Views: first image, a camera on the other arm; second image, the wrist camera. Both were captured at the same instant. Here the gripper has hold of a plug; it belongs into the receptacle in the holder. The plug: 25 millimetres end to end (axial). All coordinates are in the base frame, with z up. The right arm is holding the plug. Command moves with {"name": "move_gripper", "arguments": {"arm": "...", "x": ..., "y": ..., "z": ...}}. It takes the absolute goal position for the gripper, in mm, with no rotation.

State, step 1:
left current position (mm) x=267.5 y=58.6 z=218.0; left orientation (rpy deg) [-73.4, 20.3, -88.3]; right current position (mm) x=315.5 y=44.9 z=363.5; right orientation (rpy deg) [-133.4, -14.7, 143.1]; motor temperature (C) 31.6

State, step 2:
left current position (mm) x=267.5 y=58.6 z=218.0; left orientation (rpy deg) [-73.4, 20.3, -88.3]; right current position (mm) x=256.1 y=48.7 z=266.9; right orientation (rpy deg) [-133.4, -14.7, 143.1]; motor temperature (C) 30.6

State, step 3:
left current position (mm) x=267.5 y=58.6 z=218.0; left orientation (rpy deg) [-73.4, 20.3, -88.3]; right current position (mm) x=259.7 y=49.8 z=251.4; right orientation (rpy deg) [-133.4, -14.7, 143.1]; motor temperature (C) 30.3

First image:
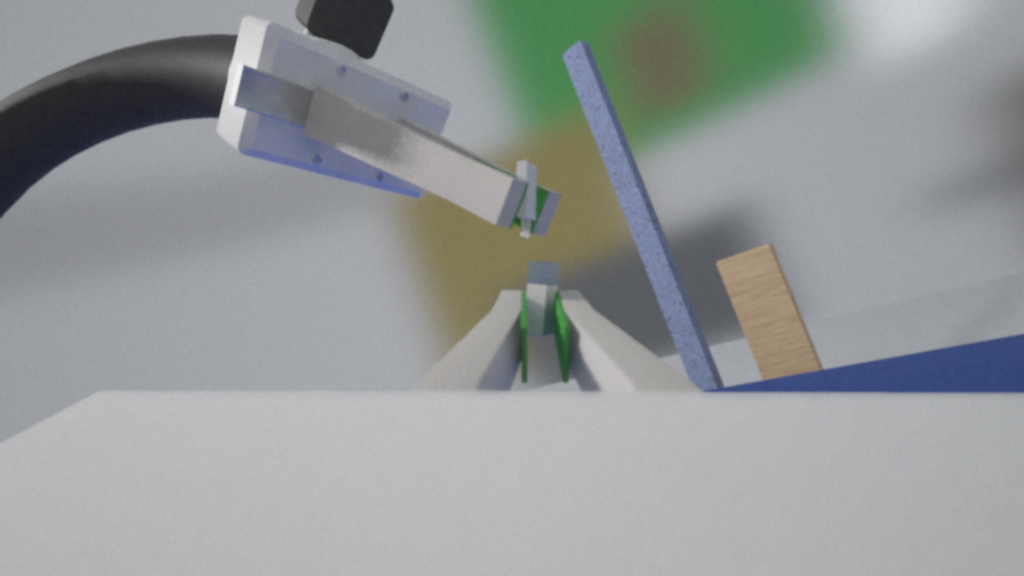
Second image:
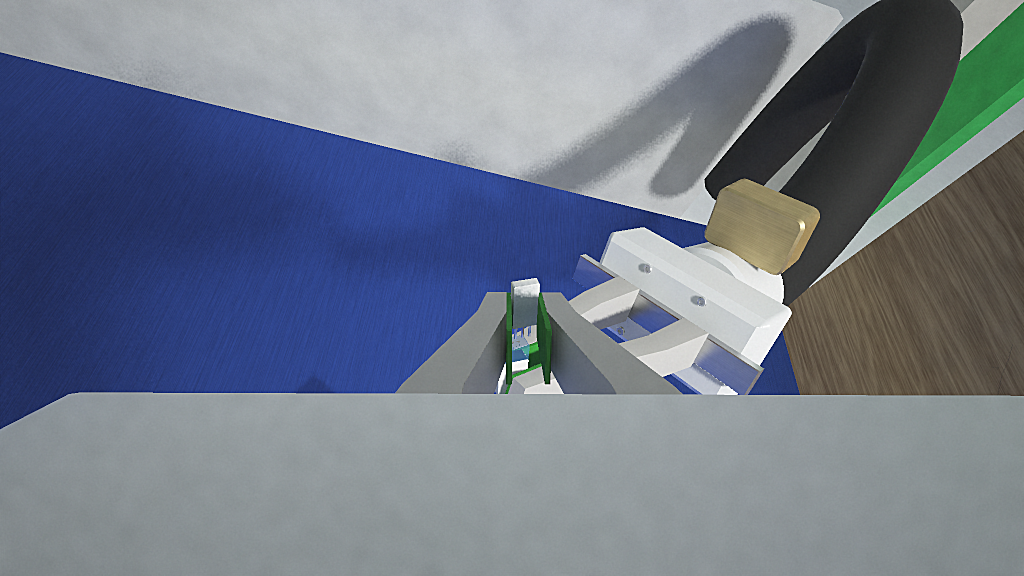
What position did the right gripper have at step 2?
x=256.1 y=48.7 z=266.9
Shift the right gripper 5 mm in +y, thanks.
{"name": "move_gripper", "arguments": {"arm": "right", "x": 259.7, "y": 54.8, "z": 251.4}}
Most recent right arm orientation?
[-133.4, -14.7, 143.1]
